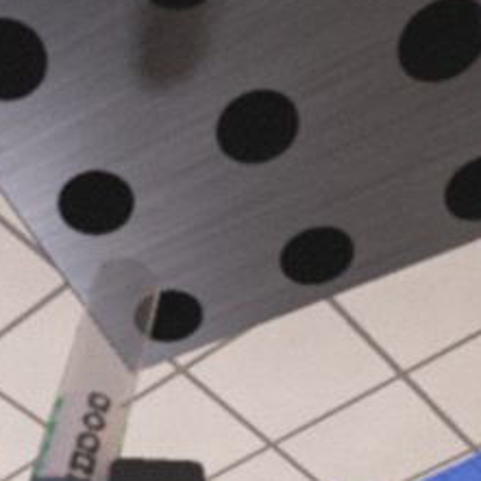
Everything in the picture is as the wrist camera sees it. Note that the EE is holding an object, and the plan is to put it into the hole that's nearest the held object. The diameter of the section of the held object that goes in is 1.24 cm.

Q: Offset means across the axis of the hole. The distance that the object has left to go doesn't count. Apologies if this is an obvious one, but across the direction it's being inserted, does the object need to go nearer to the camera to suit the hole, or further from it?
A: further
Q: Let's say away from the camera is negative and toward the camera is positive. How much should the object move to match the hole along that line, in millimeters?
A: -1.0 mm
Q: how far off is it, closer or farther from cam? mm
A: closer, 1.0 mm
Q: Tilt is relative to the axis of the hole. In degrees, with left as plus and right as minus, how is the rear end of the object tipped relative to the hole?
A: +12°
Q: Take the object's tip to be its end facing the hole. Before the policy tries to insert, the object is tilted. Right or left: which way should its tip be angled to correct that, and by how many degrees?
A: Left, 12 degrees
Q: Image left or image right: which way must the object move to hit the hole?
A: Image left
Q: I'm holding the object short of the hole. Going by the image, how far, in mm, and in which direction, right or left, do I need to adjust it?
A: 5.4 mm, left
